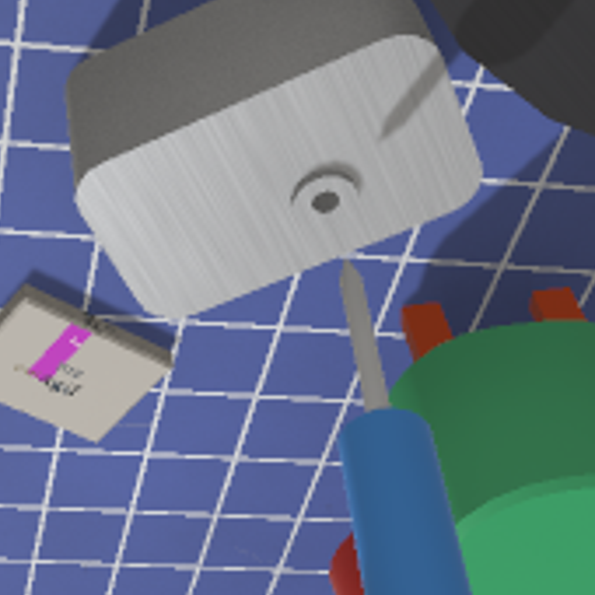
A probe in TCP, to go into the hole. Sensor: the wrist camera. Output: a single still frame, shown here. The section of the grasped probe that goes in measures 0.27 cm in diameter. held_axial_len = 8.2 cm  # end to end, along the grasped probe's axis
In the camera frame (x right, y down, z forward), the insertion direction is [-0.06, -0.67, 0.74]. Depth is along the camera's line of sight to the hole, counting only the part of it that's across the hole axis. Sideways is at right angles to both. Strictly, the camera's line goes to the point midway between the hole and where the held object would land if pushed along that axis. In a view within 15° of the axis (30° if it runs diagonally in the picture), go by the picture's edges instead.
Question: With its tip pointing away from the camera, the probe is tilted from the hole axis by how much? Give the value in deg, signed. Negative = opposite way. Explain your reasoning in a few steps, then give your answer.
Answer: If it were straight, the probe would be seen about 43° from end-on
It's seen about 41° from end-on
Its rear end leans 43 - 41 = 2° towards the camera, so its tip points away from the camera
Answer: 2
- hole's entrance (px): (325, 202)
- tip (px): (346, 259)
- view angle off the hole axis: 41°
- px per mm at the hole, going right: 7.8
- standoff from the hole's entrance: 10.7 mm
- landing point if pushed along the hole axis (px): (328, 205)
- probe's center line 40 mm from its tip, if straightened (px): (430, 511)
